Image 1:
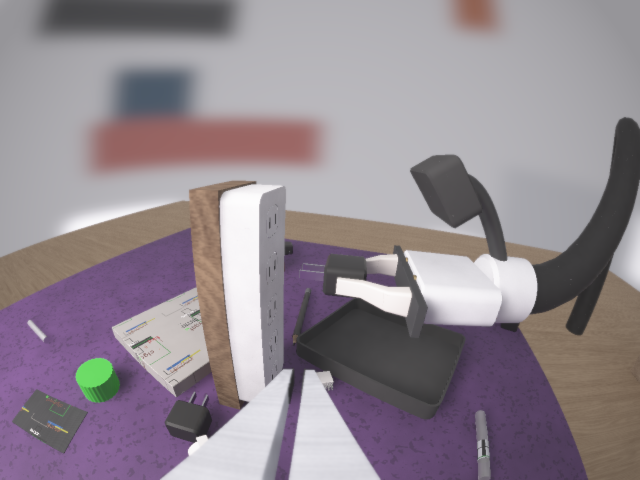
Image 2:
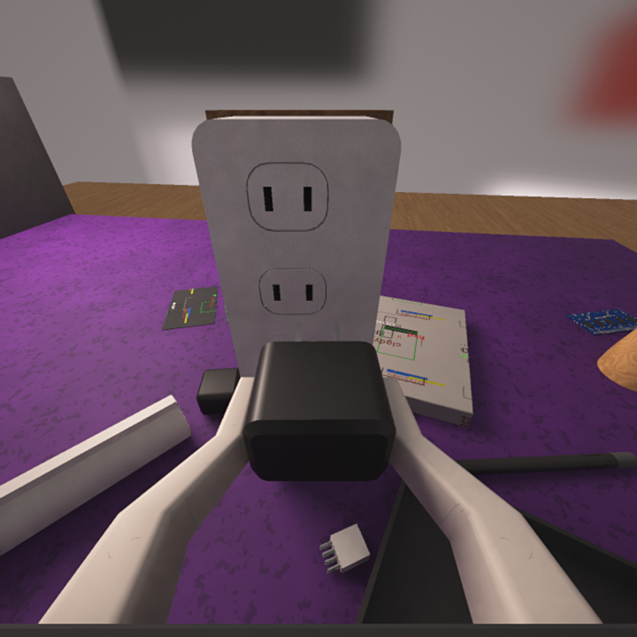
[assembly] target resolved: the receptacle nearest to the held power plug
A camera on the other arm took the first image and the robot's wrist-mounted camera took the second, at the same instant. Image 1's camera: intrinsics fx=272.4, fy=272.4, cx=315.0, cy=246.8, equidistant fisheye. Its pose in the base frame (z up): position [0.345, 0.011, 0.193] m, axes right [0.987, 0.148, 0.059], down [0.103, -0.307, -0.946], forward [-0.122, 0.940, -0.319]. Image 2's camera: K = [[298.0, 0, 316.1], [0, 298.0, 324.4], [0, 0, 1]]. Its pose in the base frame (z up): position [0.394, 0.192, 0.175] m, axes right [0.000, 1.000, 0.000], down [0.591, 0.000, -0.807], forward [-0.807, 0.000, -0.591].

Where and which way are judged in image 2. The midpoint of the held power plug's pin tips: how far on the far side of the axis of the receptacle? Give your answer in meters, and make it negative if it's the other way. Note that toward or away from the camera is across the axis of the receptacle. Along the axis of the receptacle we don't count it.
0.0027
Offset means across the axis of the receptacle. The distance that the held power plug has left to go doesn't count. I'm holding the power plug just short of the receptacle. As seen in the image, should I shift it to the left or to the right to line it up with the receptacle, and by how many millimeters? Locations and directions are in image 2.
To the left, 9.9 mm
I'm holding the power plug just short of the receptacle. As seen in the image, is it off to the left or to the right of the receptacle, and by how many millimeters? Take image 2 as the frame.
To the right, 9.9 mm
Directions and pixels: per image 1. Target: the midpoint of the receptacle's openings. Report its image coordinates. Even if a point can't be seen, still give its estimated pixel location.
(272, 268)
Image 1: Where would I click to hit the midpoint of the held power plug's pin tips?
(300, 270)
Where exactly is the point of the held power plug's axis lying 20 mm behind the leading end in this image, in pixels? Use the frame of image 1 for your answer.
(327, 273)
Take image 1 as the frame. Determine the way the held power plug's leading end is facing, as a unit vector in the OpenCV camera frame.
[-0.99, -0.09, 0.12]
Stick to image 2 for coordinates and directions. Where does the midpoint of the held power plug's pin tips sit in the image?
(317, 329)
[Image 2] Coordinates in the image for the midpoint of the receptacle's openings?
(293, 292)
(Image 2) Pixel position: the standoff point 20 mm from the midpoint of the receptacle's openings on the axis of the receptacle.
(289, 322)
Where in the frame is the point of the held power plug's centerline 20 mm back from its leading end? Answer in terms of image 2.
(318, 370)
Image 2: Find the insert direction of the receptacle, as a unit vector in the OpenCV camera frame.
[0.00, -0.59, 0.81]
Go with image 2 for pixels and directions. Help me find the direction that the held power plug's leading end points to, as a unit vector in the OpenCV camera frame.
[0.00, -0.59, 0.81]
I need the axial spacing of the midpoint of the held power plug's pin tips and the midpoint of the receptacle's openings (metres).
0.0192 m
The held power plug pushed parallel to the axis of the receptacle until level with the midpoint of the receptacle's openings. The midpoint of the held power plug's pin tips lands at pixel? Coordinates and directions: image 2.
(317, 300)
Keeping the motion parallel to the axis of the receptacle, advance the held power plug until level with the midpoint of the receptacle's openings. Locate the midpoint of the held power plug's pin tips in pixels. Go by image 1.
(275, 267)
